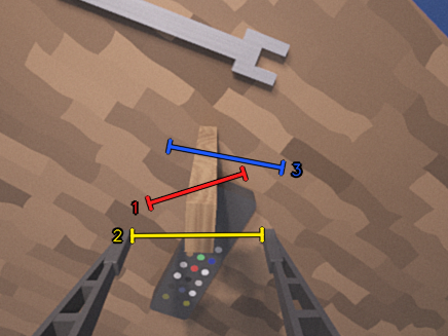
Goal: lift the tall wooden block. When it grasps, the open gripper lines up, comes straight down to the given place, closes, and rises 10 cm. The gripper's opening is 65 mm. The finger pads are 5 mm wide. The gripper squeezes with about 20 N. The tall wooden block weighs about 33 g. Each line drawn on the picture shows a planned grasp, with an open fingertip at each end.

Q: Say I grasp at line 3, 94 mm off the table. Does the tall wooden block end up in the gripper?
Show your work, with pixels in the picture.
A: Open fingertips: (169, 146) and (282, 167)
Way in: clear.
Between the pads: nothing. They close 13 mm to the side of it.
Answer: No
